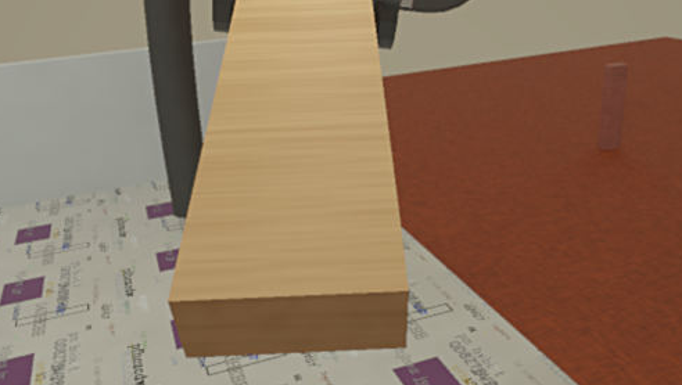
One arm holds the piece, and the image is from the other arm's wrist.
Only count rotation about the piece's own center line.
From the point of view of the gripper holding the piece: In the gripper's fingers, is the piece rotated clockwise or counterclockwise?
Clockwise

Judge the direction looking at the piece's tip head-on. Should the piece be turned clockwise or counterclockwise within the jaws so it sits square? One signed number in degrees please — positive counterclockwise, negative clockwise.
-8.8

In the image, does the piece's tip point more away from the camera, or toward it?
Toward

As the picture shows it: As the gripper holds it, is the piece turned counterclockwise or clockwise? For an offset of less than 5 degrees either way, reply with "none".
Counterclockwise

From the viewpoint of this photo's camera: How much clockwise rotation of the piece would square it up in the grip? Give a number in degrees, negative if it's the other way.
8.8
